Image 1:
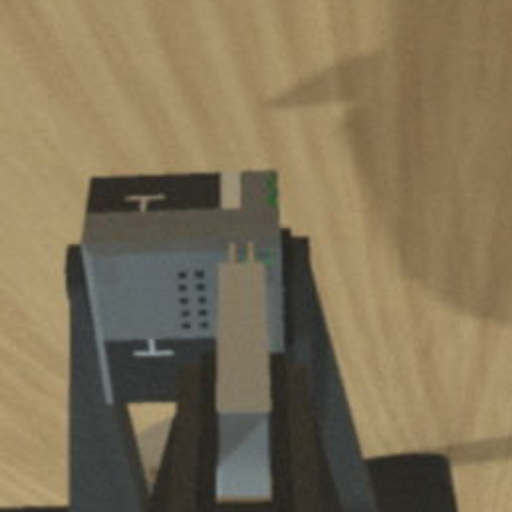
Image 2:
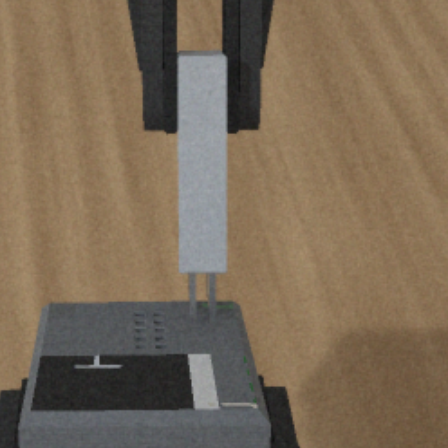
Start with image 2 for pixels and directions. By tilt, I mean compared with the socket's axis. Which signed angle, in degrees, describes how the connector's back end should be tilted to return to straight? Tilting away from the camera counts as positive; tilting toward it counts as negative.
-6°
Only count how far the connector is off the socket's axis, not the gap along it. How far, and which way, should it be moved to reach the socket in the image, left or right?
6.9 mm left
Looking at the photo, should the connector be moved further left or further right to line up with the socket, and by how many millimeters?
Further left, 6.9 mm
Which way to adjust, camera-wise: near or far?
Near.
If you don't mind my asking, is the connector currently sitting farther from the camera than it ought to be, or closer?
farther
